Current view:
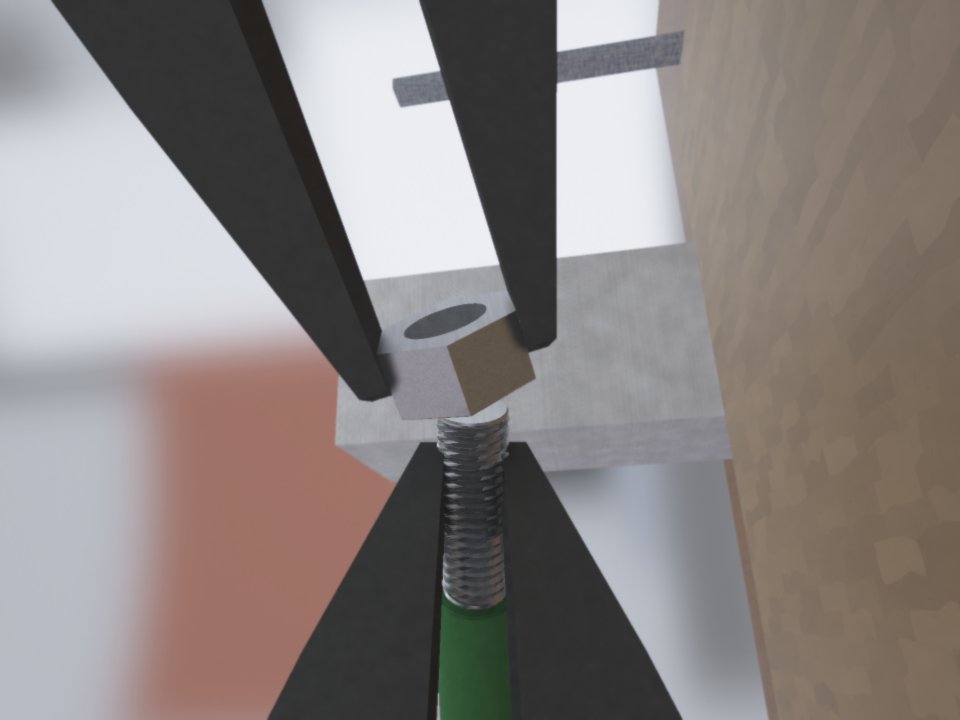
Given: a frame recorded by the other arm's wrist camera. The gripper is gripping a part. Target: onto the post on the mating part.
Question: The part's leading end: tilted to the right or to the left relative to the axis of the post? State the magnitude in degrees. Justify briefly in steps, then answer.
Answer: Leading end at (467, 385)
10 mm back along its center line: (450, 338)
If it were straight, that would be at (466, 335)
The difference has a component of 15.1 px to the left
At about 5.35 px/mm, that's 15.1 / 5.35 = 2.8 mm
Its back end leans asin(2.8 / 10) = 16° that way, so its leading end points to the right
Final answer: Right, 16 degrees

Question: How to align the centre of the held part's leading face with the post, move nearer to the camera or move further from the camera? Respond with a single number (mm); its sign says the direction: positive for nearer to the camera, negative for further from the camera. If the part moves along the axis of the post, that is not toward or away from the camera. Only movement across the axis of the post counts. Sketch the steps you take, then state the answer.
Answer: Leading end at (467, 385), post at (472, 408)
Gap along the axis ≈ 10.2 mm
Pushed straight on, it lands at (467, 432)
Its miss has a component of 24.2 px nearer to the camera
Scale that way ≈ 2.11 px/mm
Offset = 24.2 / 2.11 = 11.5 mm
Final answer: -11.5

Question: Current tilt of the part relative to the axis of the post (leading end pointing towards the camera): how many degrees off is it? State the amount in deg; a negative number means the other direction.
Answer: 0
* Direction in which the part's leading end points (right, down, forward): [0.30, 0.90, 0.33]
